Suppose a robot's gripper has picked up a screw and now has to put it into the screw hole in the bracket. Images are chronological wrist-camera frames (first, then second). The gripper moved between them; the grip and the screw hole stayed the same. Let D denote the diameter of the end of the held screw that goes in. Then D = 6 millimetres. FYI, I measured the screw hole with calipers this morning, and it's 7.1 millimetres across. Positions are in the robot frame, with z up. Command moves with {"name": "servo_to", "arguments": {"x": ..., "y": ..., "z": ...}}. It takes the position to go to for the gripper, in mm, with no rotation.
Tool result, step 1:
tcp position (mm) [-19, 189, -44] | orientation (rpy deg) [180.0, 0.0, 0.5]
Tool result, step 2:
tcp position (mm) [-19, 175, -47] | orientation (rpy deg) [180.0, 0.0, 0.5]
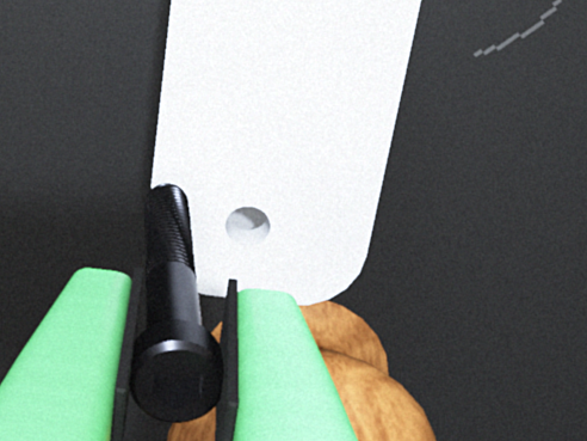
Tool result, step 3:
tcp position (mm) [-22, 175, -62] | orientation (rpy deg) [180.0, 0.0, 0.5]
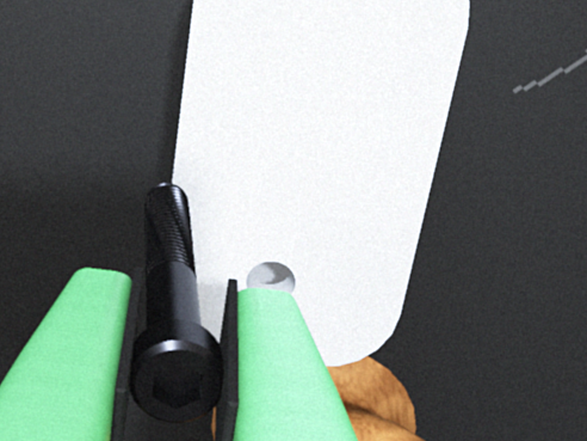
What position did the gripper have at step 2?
[-19, 175, -47]

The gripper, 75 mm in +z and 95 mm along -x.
{"name": "servo_to", "arguments": {"x": -117, "y": 175, "z": 13}}
